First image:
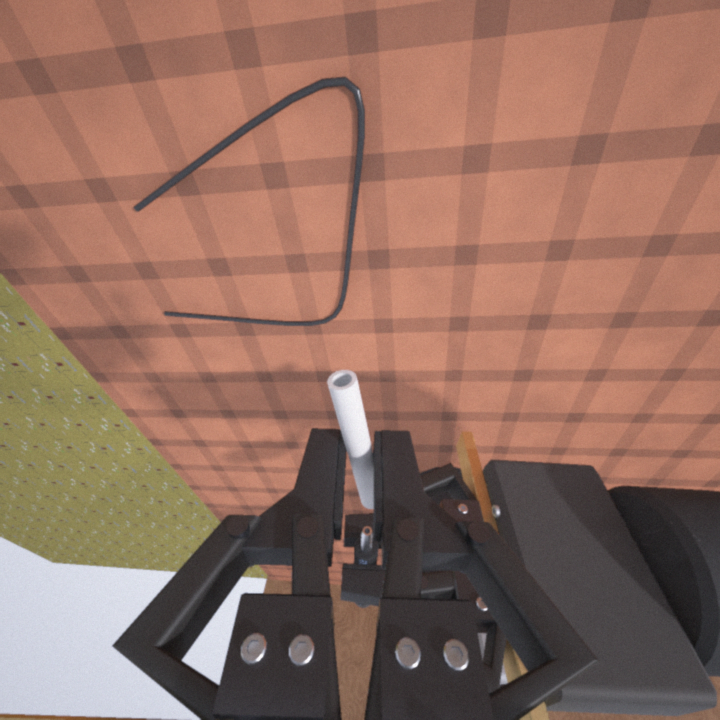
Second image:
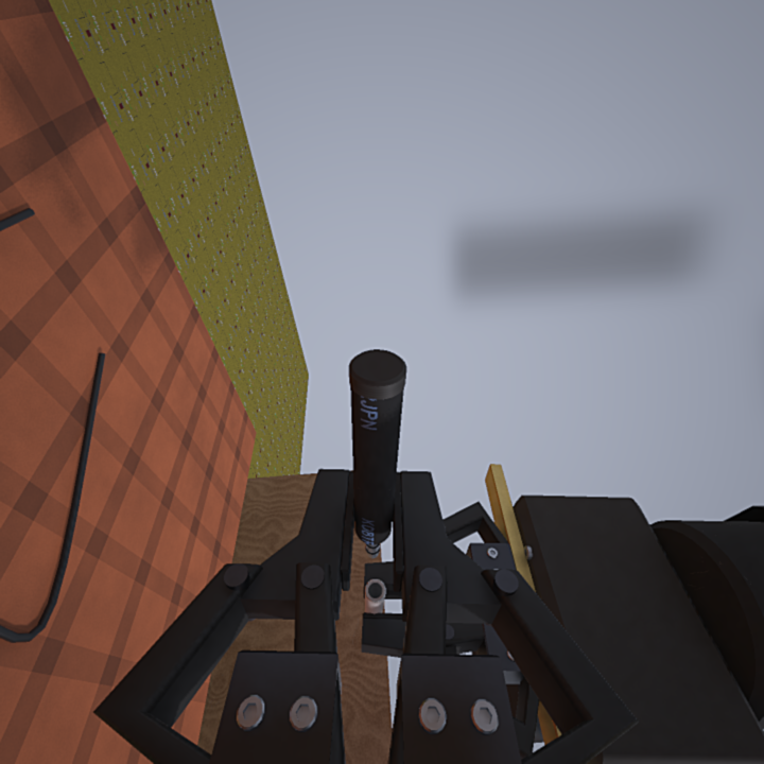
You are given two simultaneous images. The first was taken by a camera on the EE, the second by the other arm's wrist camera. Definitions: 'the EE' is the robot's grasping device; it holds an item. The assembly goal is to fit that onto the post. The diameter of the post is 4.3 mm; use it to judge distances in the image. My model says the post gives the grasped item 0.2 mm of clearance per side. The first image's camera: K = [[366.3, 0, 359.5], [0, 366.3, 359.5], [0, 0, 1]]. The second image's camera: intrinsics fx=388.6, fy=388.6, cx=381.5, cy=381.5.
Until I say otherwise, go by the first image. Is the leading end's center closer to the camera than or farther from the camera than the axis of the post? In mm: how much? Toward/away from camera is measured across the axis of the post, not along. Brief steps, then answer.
The first image: leading end at (371, 499), post at (367, 530)
The second image: leading end at (375, 590), post at (372, 552)
Let g be the gap along the axis, d the offset away from the first image's camera, and s the offset to the right in the first image
s ≈ 0.8 mm
In the first image it looks 9.3 mm out along the axis: 0.42 g + 0.91 d - 0.01 s = 9.3
In the second image it looks 1.2 mm across the axis (right is positive): -1.0 d + 0.06 s = 1.2
Solving: g = 24.7 mm, d = -1.2 mm
Final answer: 1.2 mm closer
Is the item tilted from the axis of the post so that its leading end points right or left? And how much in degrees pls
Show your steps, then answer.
Leading end at (371, 499)
50 mm back along its center line: (344, 388)
If it were straight, that would be at (379, 388)
The difference has a component of 35.3 px left
At about 4.22 px/mm, that's 35.3 / 4.22 = 8.4 mm
Its back end leans asin(8.4 / 50) = 10° that way, so its leading end points right
Final answer: 10 degrees right
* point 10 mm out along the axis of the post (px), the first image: (368, 517)
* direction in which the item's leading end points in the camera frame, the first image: [0.15, 0.76, 0.63]
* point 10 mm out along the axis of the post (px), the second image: (372, 568)
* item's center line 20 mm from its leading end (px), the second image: (374, 602)
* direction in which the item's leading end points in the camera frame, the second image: [0.03, -0.64, -0.77]
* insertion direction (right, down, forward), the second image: [0.03, -0.76, -0.65]
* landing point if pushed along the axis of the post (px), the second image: (376, 555)
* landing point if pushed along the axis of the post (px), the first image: (369, 534)
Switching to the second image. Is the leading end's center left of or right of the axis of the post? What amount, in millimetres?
1.2 mm right
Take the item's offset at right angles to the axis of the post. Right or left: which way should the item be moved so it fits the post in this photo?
left
